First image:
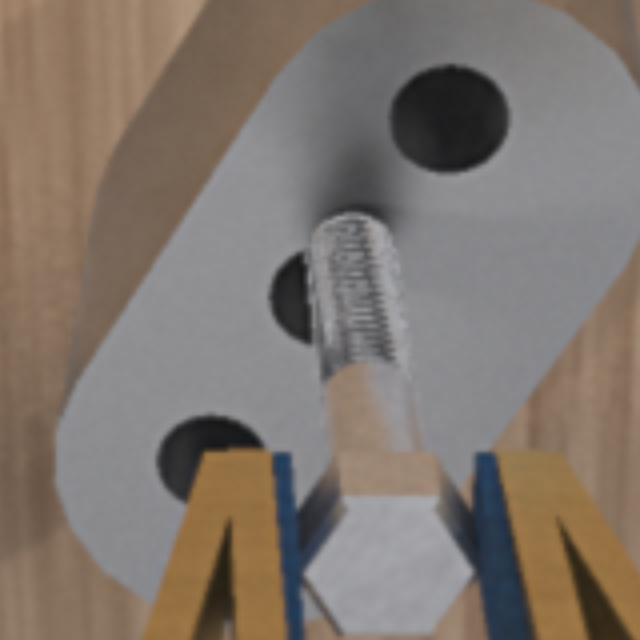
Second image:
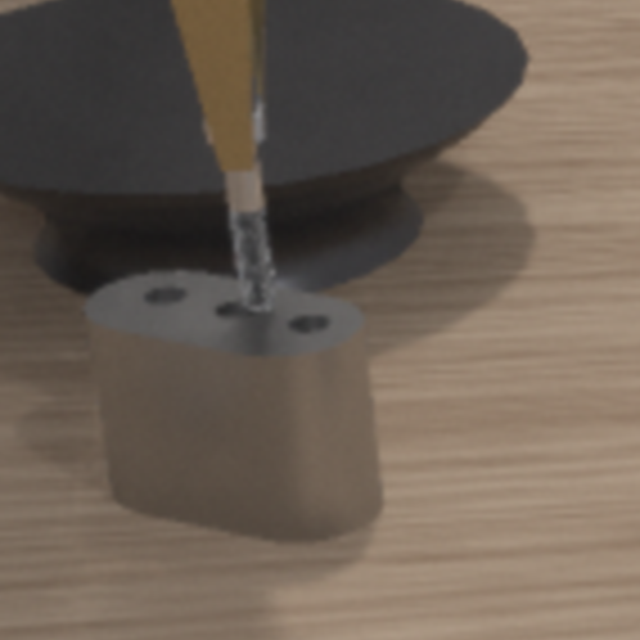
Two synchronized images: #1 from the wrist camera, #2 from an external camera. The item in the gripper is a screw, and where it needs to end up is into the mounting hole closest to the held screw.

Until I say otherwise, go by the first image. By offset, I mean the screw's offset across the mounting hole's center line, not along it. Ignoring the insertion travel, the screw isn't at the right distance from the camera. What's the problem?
It's too close to the camera.
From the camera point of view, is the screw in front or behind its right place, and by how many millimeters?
In front, 3.5 mm
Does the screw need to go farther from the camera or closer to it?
Farther from the camera, by 3.5 mm.
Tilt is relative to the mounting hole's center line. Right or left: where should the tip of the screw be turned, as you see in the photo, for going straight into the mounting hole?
right
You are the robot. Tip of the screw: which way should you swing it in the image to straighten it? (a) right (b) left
a
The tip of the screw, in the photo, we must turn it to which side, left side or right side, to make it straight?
right
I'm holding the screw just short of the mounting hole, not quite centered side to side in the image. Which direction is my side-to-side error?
Rightward.
